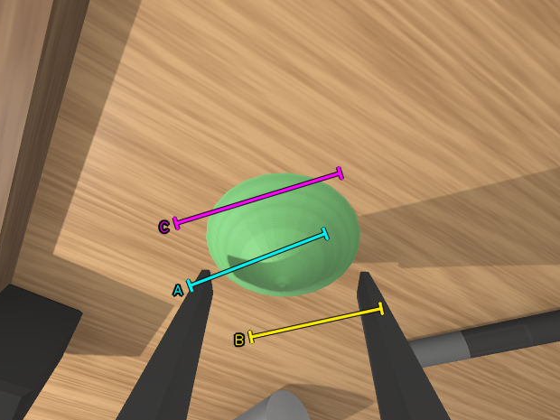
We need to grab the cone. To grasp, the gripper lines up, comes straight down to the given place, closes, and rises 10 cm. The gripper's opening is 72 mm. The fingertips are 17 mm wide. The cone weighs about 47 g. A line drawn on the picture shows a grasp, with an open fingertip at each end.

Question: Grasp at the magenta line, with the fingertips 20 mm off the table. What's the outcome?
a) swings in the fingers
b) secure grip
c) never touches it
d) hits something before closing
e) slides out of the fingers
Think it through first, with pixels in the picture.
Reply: Open fingertips: (176, 223) and (340, 173)
Way in: clear.
Between the pads: nothing. They close 12 mm short of it.
Answer: c
